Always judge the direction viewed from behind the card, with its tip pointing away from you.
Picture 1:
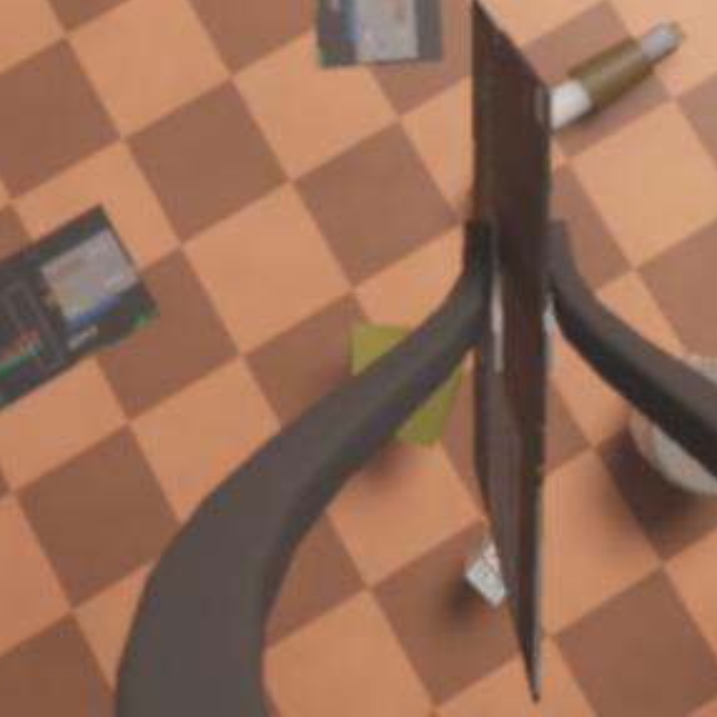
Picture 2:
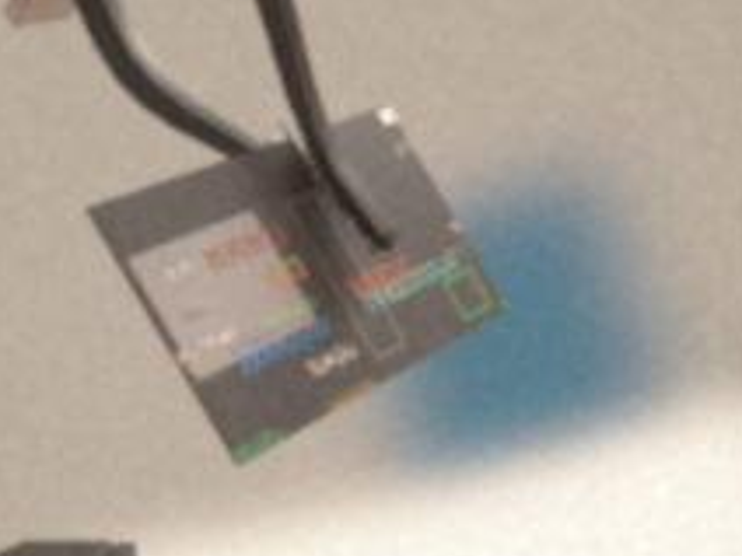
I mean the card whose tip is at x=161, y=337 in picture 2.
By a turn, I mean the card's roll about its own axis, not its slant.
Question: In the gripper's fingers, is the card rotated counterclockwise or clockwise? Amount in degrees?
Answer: 9° counterclockwise

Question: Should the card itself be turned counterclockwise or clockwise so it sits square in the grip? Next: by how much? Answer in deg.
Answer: 9° clockwise
